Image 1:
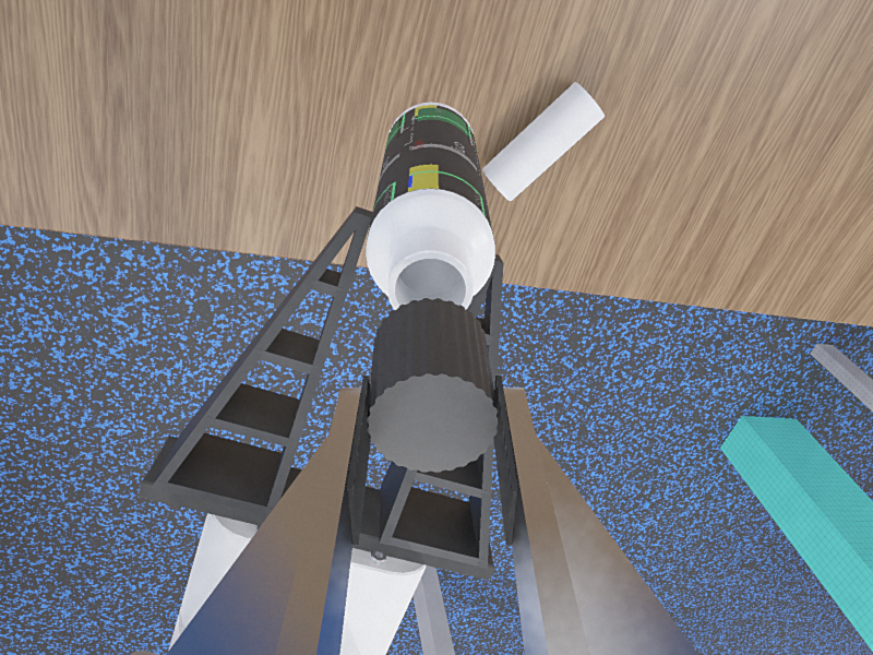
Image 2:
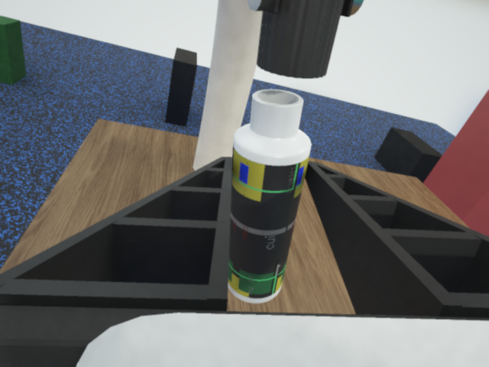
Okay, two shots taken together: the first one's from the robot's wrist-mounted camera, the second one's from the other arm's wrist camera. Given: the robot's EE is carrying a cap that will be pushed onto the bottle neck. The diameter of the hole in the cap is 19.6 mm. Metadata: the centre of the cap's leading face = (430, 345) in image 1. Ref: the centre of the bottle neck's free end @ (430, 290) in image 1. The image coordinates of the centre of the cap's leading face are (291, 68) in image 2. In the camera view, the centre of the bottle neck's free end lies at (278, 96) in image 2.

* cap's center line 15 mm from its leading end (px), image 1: (431, 391)
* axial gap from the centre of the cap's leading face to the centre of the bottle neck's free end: 11.9 mm
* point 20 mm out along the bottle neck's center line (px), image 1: (430, 341)
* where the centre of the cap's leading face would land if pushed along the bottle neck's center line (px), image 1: (430, 315)
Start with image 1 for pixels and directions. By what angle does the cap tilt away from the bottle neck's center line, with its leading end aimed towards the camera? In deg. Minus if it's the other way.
1
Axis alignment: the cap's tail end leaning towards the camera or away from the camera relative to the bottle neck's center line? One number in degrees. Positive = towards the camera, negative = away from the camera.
-1
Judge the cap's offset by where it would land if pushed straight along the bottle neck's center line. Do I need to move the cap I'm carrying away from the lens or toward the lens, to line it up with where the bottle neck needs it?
I need to move it toward the lens.
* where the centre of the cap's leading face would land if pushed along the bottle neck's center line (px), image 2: (286, 102)
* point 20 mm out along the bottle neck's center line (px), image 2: (285, 38)
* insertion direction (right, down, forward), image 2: [-0.08, 0.83, 0.55]
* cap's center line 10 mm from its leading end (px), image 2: (297, 35)
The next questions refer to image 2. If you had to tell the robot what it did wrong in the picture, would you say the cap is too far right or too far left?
I'd say it's too far right.
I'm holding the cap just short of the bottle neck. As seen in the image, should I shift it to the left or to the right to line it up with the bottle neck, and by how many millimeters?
To the left, 3.2 mm
